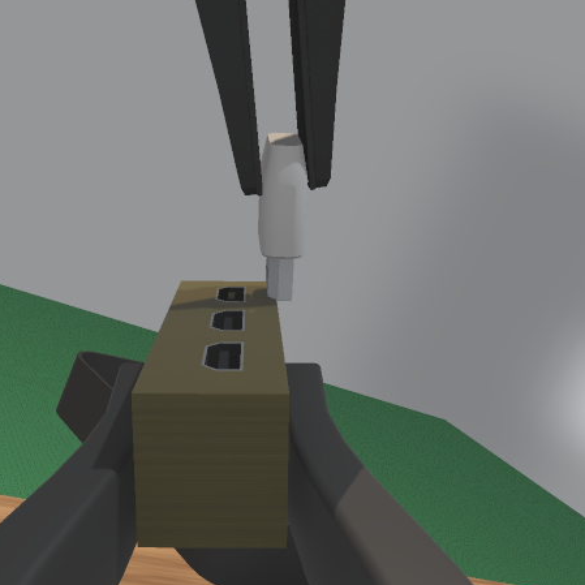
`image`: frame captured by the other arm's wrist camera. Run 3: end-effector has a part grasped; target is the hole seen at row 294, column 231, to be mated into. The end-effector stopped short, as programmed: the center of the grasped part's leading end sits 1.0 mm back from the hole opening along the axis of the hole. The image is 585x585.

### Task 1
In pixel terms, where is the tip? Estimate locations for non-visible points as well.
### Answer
[277, 289]

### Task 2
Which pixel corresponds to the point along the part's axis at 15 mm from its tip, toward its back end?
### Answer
[281, 214]

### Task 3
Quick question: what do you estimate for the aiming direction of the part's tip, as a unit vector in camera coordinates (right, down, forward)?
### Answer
[-0.03, 0.91, 0.41]

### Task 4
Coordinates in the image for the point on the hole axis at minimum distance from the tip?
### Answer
[231, 288]

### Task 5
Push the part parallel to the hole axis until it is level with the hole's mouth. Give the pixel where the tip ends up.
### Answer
[277, 294]

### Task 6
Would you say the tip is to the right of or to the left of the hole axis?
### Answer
Right

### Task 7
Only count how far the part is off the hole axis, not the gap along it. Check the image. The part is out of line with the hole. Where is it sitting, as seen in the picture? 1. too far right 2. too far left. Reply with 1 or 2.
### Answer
1

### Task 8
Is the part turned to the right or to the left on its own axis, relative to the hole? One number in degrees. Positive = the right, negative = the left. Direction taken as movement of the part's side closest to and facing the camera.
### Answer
1.8

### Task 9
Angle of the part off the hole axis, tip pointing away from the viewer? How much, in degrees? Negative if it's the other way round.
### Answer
7.6

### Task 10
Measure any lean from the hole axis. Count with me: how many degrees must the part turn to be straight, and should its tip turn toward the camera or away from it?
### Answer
7.6 degrees, toward the camera.

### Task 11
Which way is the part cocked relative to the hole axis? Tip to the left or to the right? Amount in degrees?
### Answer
1.5 deg left
